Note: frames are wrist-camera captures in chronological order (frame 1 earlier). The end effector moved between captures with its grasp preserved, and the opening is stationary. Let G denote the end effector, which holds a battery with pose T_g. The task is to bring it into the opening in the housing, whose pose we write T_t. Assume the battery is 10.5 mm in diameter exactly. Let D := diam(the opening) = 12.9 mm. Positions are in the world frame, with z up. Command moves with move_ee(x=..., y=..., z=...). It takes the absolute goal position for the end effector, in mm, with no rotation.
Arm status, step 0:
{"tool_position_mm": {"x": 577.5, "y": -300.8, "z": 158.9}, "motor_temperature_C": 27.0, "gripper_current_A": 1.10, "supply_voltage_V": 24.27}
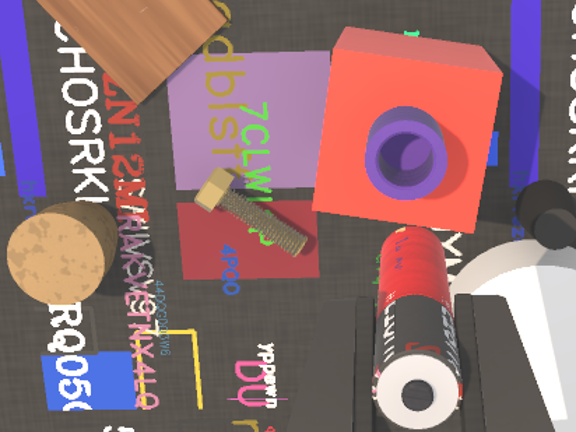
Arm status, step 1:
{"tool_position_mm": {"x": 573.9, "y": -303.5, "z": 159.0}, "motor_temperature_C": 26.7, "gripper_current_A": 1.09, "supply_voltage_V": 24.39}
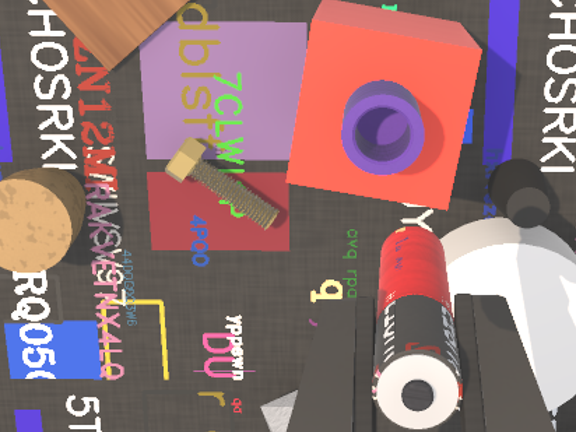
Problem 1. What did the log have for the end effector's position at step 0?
{"x": 577.5, "y": -300.8, "z": 158.9}
